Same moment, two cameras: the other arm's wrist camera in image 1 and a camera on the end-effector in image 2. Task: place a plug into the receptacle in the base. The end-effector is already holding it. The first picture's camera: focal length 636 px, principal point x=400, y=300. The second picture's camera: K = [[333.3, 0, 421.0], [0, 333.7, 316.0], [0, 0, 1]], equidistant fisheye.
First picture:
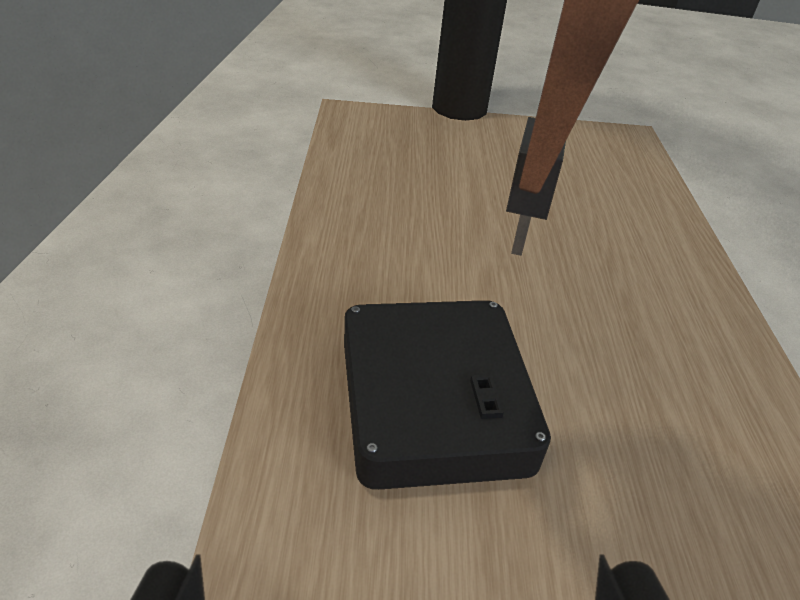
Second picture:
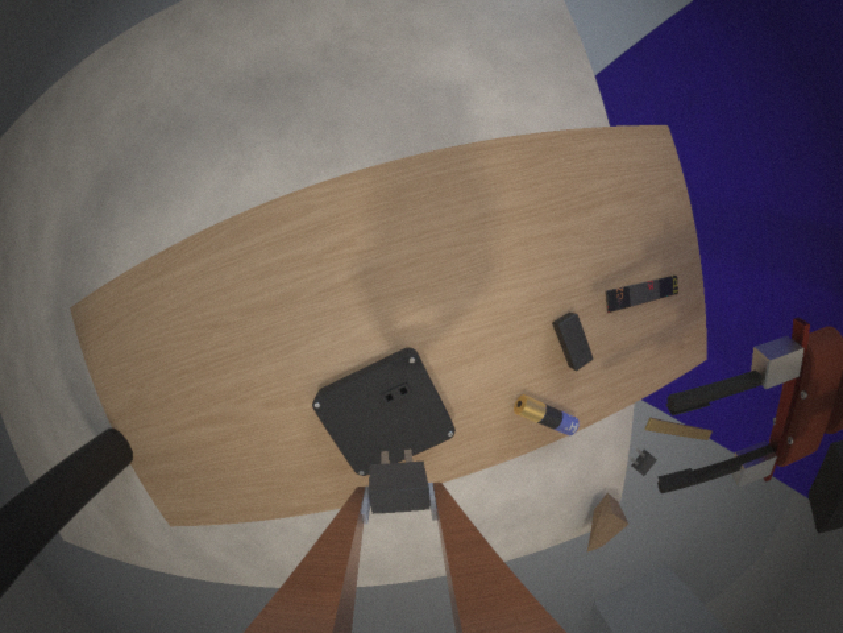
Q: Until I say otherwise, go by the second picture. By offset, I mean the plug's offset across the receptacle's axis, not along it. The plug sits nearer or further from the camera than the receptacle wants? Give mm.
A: Further, 2 mm.
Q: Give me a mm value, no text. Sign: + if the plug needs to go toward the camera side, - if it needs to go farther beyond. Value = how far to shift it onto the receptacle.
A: 2
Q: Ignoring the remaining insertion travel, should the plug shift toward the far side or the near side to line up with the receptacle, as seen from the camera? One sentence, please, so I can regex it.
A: It should shift toward the near side.
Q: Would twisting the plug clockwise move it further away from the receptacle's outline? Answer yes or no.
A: Yes
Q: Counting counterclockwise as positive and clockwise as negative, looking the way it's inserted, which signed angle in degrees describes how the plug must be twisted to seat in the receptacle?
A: 23°
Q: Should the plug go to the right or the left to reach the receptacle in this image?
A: The right
